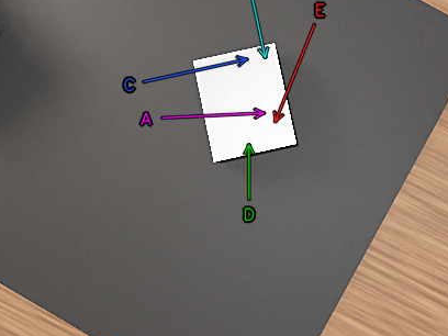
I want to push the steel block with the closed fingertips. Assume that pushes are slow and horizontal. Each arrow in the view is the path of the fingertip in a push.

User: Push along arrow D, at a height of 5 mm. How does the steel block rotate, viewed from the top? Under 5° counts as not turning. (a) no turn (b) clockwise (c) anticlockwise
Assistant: a
